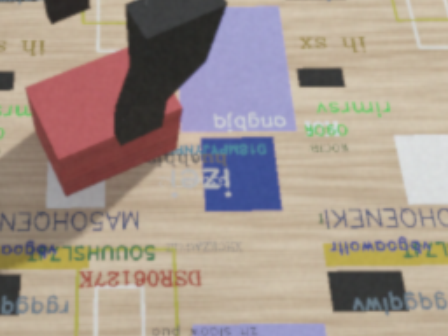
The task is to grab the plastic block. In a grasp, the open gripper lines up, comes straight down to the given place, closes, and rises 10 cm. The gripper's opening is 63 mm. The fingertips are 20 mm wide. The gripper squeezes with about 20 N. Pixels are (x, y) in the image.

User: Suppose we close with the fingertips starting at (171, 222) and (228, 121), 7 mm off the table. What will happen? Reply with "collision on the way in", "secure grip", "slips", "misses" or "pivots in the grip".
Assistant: misses
